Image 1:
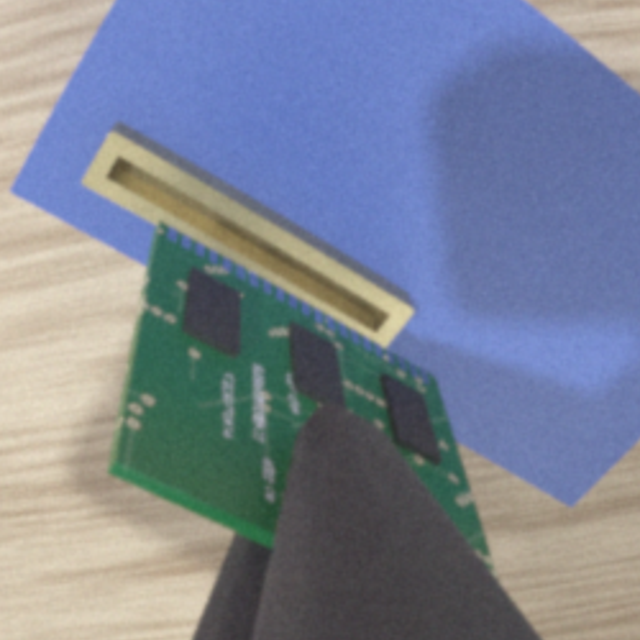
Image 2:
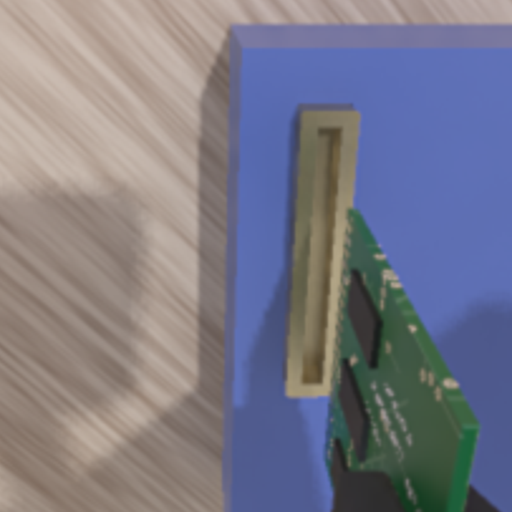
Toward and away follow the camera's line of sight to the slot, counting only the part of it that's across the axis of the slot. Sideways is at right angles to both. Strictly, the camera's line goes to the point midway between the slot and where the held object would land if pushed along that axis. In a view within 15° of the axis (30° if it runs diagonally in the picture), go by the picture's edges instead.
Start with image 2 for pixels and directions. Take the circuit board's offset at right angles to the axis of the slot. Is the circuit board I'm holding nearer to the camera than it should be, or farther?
It's farther than it should be.
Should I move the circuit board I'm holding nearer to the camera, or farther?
I should move it nearer.
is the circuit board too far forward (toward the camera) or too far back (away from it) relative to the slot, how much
too far back, 7 mm
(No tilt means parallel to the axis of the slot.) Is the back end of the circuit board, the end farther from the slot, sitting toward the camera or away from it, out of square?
Away from it
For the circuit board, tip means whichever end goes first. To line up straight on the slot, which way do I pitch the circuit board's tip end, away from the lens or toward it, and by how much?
Away from the lens, 1.9°
